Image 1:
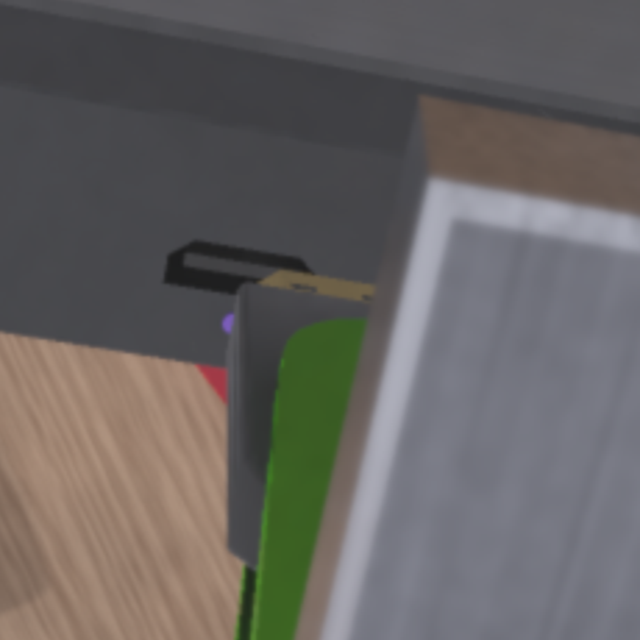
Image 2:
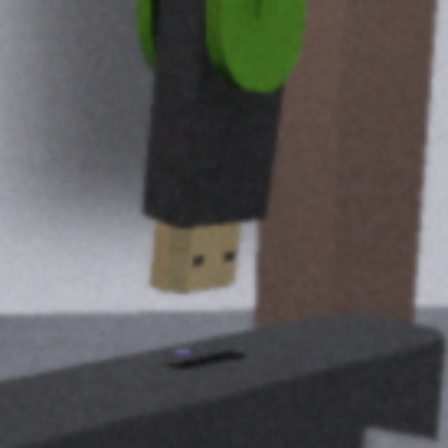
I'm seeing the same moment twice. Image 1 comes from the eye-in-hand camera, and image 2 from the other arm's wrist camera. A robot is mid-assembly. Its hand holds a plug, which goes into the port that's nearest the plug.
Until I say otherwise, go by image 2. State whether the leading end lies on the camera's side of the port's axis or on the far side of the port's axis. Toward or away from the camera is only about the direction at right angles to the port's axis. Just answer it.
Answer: camera's side

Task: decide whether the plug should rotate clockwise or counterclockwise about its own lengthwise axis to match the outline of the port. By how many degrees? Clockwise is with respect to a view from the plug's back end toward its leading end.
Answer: clockwise, 1°

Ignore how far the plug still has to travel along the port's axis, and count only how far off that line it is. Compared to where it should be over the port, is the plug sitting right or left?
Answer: left

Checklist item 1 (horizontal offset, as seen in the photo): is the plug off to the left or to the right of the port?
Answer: Left

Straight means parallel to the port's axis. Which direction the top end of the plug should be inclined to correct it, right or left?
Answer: It should be inclined to the left.

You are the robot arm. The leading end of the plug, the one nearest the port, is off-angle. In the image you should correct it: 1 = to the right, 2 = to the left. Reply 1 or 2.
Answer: 1

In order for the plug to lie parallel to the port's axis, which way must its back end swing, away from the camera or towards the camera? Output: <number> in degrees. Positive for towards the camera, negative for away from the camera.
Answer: -5

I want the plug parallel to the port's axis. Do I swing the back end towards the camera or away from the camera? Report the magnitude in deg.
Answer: away, 5°
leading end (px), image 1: (331, 302)
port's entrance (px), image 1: (243, 272)
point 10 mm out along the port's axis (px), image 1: (242, 319)
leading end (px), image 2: (197, 286)
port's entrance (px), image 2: (209, 360)
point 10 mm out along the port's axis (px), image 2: (210, 289)
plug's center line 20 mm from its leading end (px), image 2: (215, 131)
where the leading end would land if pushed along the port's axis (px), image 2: (196, 373)
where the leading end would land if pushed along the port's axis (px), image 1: (326, 247)

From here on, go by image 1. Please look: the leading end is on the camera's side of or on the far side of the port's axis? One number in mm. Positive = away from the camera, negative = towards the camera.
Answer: -2.3

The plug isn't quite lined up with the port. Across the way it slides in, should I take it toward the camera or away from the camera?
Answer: away
